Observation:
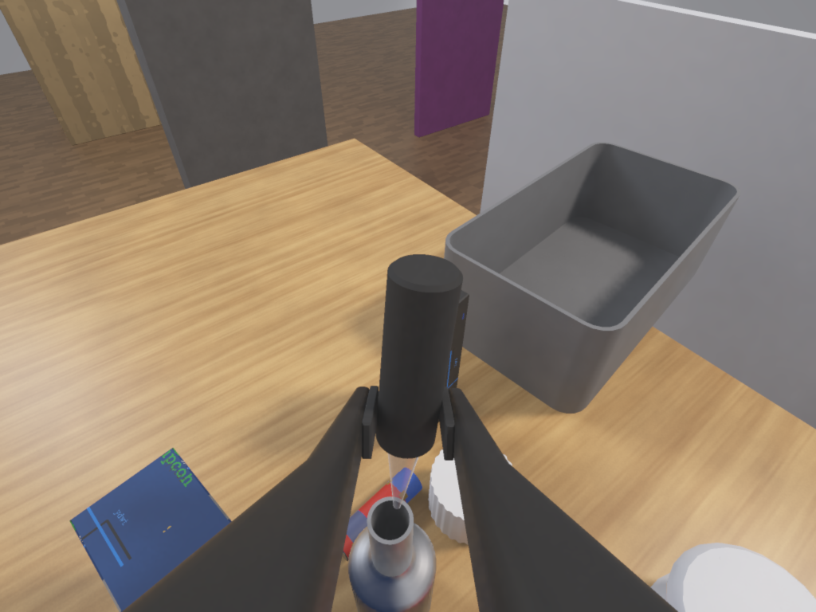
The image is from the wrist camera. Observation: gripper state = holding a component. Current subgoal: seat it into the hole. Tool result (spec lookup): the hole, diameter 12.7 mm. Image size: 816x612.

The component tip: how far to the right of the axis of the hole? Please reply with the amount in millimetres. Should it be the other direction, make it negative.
+2
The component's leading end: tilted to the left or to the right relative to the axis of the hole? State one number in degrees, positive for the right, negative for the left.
-5.2
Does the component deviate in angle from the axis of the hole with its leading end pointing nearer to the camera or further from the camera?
nearer
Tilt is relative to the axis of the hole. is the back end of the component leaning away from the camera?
yes
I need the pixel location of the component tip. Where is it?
(396, 506)
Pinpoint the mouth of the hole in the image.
(390, 519)
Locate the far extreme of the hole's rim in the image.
(389, 500)
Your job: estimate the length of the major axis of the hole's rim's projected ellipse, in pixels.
40 px
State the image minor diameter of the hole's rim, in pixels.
38 px
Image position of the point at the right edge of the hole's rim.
(409, 518)
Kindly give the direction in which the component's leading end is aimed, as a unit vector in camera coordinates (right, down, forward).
[-0.09, 0.84, 0.53]
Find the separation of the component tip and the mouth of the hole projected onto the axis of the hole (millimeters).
10 mm
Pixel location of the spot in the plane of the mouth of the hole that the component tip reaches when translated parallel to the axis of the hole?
(397, 519)
